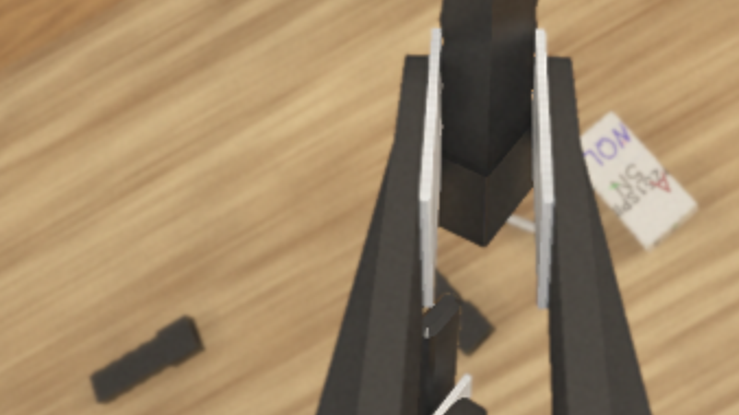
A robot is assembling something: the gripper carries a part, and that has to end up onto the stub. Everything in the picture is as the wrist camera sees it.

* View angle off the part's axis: 43.2°
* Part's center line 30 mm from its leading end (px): (490, 20)
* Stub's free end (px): (438, 310)
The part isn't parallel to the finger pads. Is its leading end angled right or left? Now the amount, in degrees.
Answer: Left, 0.8°
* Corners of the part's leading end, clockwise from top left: (484, 158), (537, 182), (485, 251), (429, 223)
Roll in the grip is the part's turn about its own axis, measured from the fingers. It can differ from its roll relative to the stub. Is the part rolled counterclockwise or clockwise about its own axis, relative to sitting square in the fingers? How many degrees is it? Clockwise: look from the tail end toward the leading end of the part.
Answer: Clockwise, 30.3°
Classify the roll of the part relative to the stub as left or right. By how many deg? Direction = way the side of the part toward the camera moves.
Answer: Right, 1.9°
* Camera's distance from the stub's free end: 17.4 cm
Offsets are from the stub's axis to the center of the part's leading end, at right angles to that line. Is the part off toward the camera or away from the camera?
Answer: toward the camera
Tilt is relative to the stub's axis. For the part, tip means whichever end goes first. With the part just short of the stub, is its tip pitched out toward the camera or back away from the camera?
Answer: Back away from the camera
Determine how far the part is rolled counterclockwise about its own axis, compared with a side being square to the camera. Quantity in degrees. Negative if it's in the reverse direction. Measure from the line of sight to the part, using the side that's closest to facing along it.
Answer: -29.5
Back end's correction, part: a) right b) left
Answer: a
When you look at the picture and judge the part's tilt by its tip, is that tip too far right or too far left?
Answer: The tip is too far right.
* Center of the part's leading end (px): (485, 202)
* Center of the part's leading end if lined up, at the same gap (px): (446, 177)
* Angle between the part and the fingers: 90.8°
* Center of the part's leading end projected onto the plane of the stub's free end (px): (474, 337)
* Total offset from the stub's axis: 6.9 mm
